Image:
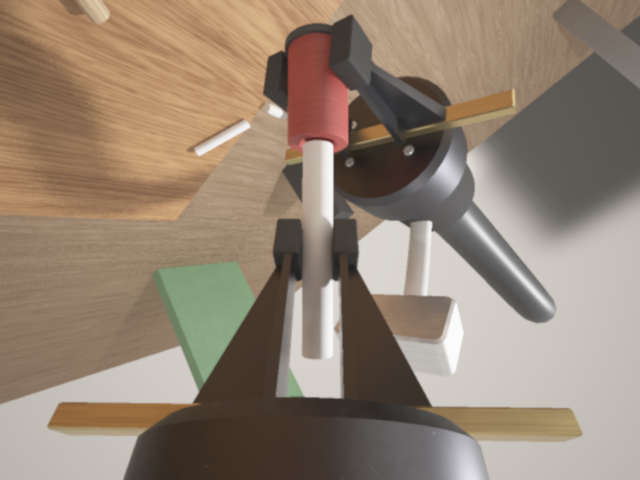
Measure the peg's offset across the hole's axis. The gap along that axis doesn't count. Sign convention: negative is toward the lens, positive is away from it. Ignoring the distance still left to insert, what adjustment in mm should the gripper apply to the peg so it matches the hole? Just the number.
3.0
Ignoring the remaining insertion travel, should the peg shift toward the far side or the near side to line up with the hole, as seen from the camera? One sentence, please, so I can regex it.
It should shift toward the far side.
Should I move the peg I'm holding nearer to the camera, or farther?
I should move it farther.
